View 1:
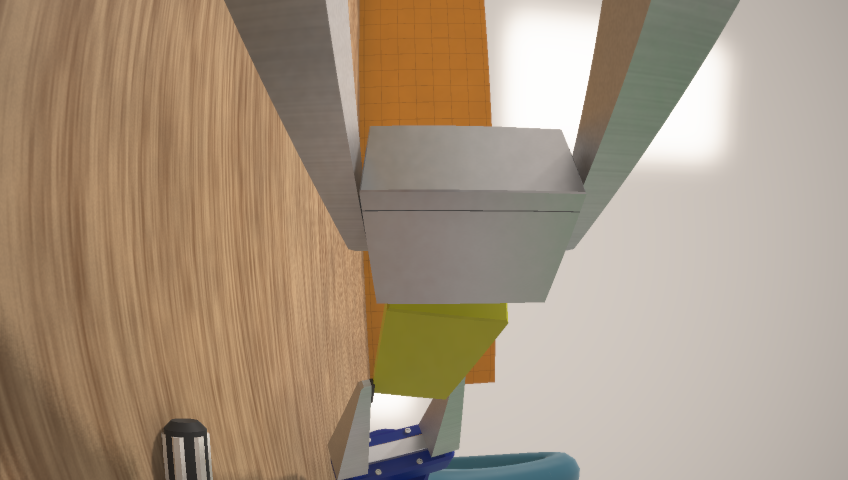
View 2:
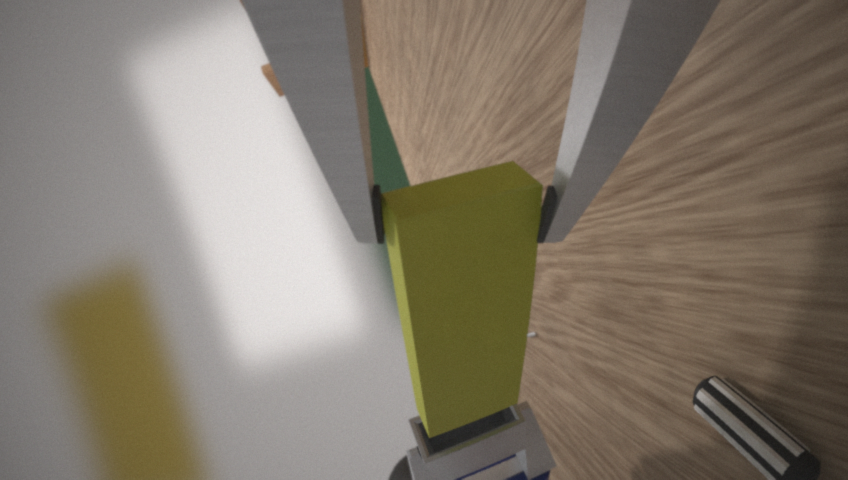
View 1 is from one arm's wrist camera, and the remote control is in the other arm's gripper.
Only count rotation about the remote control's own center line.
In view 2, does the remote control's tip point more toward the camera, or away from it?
Away

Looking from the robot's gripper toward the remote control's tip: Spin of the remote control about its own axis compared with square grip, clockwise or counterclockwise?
Counterclockwise

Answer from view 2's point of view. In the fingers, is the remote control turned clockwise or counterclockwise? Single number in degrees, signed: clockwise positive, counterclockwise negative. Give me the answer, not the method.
-20
